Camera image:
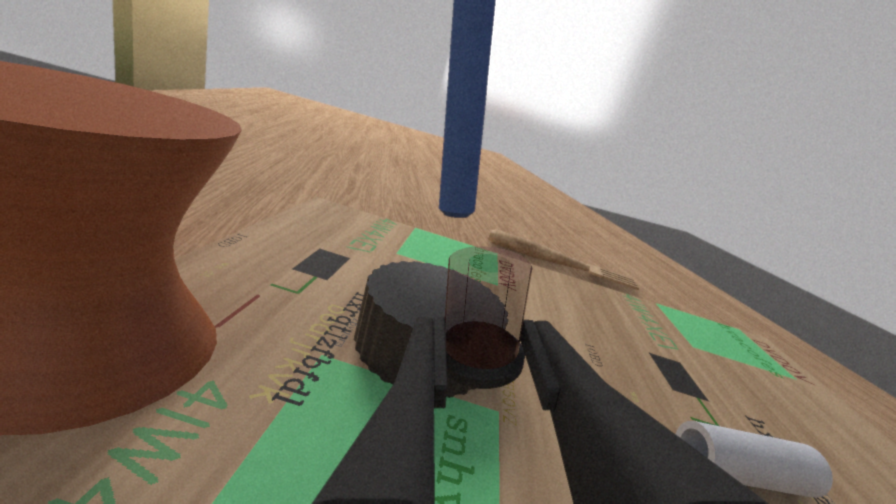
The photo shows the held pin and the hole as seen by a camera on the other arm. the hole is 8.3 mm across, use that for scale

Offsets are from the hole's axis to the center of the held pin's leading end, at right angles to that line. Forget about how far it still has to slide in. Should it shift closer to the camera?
No
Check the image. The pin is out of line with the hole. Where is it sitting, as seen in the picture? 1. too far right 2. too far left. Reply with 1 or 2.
2
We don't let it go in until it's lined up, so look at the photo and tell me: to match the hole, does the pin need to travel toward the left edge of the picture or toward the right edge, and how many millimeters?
Toward the right edge, 7.1 mm
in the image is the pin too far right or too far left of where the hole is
too far left
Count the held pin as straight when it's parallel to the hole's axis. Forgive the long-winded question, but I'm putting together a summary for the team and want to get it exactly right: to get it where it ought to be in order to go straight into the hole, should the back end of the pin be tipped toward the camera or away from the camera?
Toward
